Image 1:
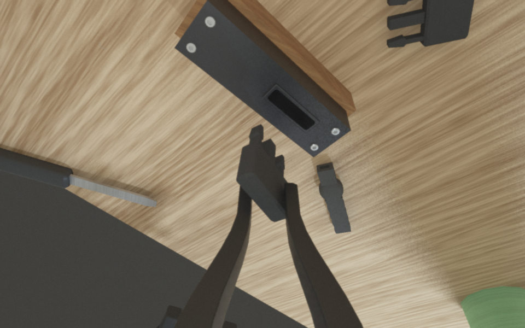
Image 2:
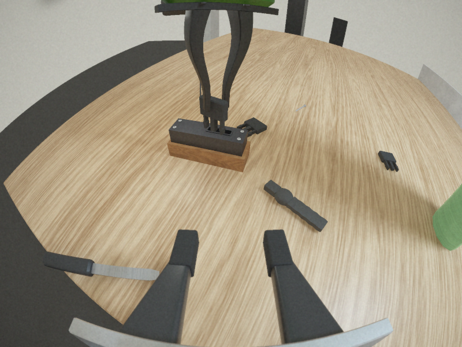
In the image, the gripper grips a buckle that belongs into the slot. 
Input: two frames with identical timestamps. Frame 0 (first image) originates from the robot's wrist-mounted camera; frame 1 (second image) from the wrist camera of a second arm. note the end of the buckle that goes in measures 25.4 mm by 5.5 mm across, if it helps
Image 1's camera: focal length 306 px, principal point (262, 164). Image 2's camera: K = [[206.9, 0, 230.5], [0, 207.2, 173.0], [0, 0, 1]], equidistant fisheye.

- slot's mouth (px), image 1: (291, 110)
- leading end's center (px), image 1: (268, 143)
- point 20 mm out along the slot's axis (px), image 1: (292, 135)
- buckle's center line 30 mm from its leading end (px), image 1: (264, 188)
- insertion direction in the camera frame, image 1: [0.07, -0.66, 0.75]
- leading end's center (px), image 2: (214, 130)
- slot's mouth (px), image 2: (219, 130)
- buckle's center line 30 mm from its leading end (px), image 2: (213, 104)
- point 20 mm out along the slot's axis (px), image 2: (219, 115)
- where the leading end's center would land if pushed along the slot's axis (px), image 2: (214, 138)
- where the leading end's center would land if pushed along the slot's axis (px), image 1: (269, 130)
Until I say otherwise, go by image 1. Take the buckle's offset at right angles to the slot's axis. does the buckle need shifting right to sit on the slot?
yes
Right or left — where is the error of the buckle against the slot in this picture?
Left
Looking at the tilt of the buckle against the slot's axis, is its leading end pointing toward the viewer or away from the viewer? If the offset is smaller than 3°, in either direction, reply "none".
none
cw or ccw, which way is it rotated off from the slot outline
cw
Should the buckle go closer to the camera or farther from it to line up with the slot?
Closer
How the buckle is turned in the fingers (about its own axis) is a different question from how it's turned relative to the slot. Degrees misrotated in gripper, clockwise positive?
-31°
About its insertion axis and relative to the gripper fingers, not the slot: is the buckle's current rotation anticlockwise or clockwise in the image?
anticlockwise
